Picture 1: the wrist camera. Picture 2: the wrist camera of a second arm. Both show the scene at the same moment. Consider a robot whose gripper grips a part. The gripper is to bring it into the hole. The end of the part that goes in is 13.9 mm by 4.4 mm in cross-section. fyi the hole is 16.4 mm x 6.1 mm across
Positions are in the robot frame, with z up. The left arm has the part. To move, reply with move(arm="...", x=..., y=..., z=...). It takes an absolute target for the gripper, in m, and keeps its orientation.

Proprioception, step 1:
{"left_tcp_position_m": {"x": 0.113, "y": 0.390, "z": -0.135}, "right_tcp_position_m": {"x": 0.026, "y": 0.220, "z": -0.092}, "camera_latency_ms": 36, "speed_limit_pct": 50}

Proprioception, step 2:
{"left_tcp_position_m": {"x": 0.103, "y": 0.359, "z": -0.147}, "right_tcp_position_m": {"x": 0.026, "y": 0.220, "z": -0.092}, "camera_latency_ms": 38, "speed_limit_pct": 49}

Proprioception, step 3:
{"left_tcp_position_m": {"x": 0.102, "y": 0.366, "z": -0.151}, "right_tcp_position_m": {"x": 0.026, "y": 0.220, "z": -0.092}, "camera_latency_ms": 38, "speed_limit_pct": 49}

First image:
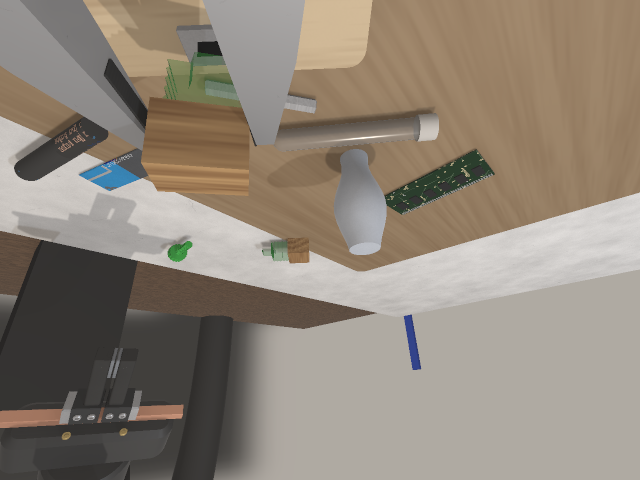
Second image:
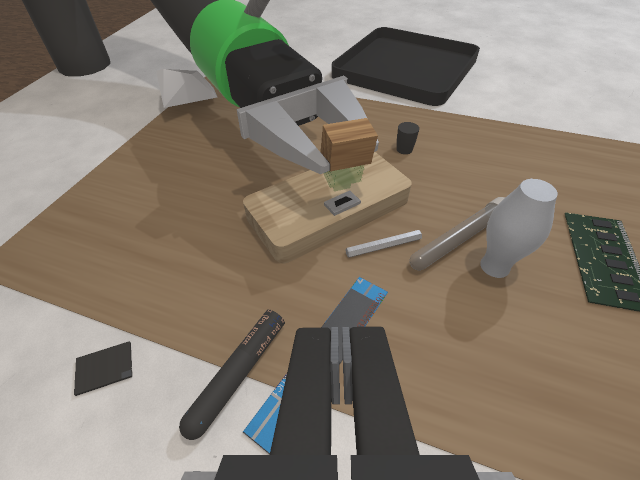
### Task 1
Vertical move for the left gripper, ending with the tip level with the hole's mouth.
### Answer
move(arm="left", x=0.102, y=0.366, z=-0.162)
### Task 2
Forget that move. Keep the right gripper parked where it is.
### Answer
move(arm="right", x=0.026, y=0.220, z=-0.092)
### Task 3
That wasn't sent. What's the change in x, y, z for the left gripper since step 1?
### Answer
{"x": -0.011, "y": -0.024, "z": -0.016}
